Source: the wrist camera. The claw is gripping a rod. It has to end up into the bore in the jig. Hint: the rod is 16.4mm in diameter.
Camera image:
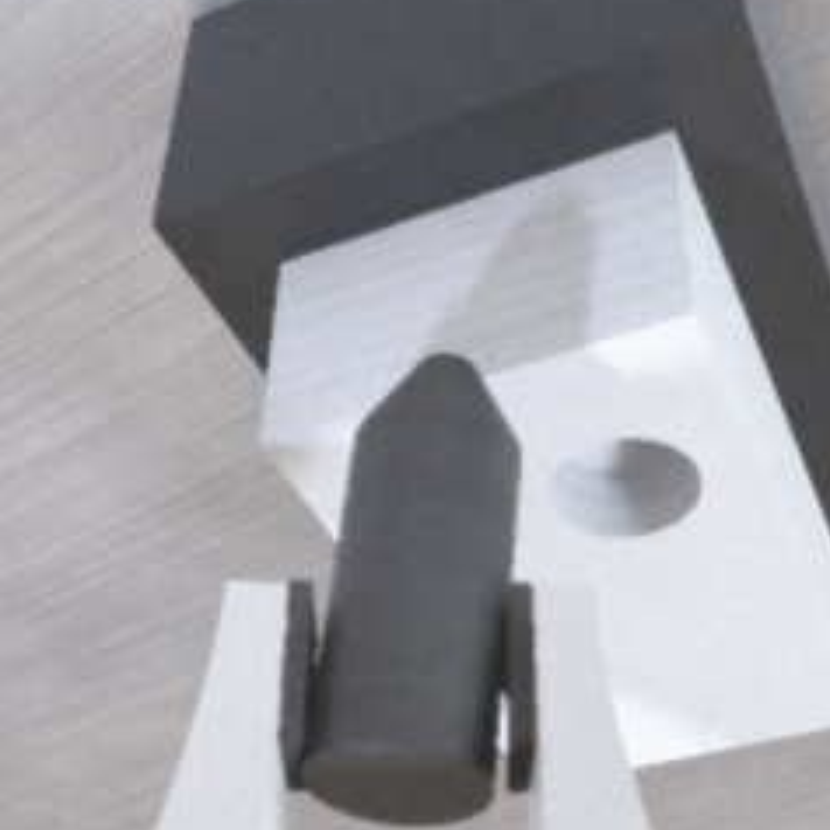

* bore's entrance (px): (624, 490)

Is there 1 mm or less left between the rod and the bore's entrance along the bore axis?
no

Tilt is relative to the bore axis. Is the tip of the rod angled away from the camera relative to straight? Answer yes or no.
no

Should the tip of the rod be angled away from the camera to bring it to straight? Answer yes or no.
yes
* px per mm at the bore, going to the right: 8.8
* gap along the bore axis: 4.9 mm
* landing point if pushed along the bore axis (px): (447, 339)

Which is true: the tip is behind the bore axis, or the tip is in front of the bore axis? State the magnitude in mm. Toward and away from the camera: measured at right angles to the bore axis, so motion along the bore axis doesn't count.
in front, 24.6 mm
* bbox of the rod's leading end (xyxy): [415, 352, 478, 394]
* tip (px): (447, 374)
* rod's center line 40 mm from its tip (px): (404, 730)
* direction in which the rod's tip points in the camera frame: [0.09, -0.84, 0.54]

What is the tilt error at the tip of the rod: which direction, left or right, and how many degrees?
Right, 5°

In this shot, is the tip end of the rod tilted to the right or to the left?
It's tilted to the right.
